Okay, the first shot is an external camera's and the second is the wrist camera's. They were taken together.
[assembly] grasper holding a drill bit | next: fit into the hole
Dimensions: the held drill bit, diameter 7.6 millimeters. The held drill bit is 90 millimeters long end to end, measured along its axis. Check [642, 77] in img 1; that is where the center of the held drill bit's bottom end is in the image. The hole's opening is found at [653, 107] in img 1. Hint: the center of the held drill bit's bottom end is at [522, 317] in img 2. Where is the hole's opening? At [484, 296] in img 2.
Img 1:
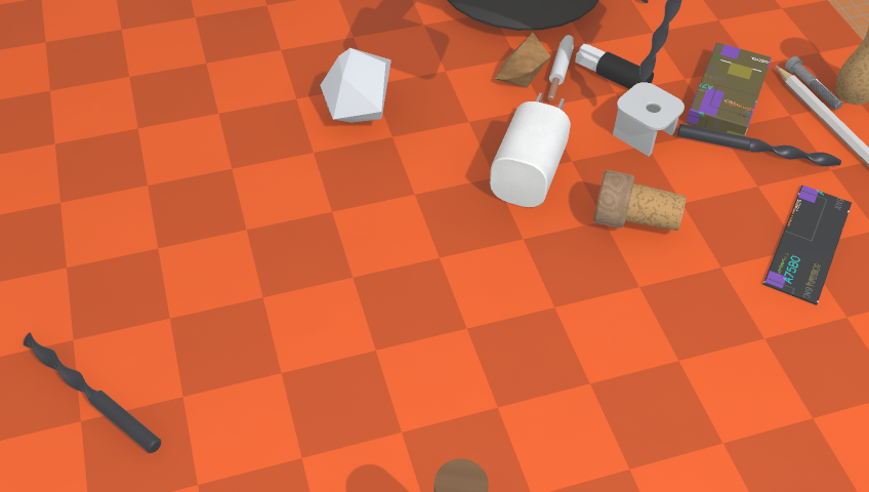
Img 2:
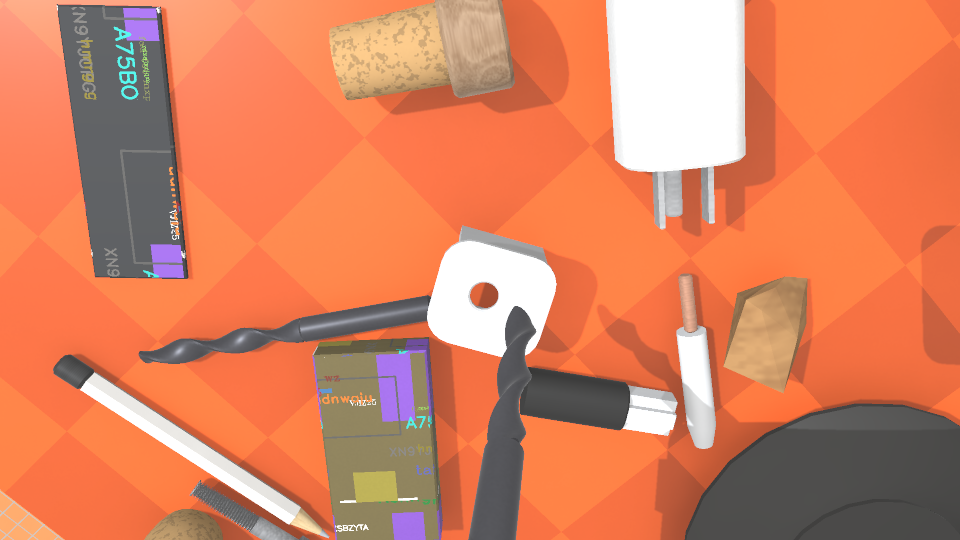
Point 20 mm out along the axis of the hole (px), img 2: [484, 322]
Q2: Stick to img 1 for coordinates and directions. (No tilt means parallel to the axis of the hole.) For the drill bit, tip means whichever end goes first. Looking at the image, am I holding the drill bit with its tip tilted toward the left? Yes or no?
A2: Yes
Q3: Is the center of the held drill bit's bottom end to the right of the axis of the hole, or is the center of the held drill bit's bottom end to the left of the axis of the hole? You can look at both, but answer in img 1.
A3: Left
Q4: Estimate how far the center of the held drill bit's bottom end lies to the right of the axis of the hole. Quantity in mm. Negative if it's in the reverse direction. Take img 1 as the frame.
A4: -9
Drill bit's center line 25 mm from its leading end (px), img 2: [514, 375]
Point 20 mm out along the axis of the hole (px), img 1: [660, 79]
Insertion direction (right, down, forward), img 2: [0.00, -0.29, 0.96]
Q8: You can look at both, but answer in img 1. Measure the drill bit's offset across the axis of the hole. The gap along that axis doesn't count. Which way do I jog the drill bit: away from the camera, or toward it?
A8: toward
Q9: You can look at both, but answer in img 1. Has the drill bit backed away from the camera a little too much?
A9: Yes
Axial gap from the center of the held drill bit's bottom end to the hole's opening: 19 mm
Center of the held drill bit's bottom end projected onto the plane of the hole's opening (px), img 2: [518, 293]
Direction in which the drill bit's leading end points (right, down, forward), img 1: [-0.20, 0.69, 0.70]
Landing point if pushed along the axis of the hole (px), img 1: [636, 102]
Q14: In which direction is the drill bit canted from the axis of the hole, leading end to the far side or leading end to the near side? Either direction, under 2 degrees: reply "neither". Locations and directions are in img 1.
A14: Near side
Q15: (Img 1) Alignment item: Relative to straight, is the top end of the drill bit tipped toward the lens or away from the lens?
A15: The top end is tipped 9° away from the lens.
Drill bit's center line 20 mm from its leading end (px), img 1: [655, 46]
